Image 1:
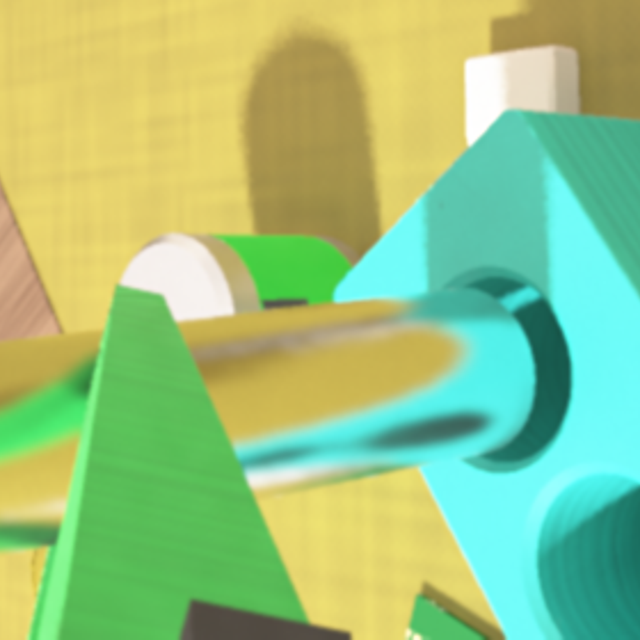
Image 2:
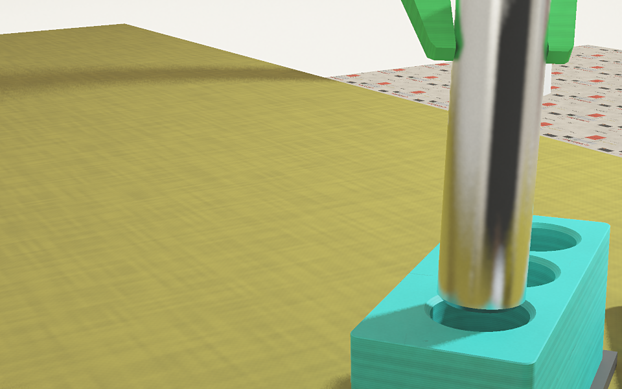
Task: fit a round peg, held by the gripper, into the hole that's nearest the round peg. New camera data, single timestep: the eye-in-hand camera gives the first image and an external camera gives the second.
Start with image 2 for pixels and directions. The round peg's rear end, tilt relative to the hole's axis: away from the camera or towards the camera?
away
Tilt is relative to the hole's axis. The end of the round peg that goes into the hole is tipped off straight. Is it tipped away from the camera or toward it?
toward
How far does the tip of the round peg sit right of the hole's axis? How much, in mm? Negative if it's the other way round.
+0.1
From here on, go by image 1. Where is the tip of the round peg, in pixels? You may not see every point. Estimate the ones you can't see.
(475, 368)
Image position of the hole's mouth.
(491, 369)
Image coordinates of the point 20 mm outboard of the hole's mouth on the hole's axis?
(399, 374)
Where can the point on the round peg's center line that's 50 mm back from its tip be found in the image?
(227, 409)
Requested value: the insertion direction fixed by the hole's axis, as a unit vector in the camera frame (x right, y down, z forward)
[0.79, 0.07, 0.62]
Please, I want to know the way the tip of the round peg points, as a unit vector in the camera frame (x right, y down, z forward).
[0.77, 0.00, 0.63]
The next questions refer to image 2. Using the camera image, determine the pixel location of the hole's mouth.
(479, 309)
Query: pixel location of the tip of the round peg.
(480, 300)
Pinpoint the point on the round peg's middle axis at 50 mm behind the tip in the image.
(493, 124)
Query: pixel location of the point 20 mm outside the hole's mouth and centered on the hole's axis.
(481, 242)
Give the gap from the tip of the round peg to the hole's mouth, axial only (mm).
3.0 mm
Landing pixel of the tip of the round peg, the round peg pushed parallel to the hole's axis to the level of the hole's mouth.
(480, 310)
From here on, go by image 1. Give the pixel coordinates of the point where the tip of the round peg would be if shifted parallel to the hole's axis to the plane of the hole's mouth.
(488, 368)
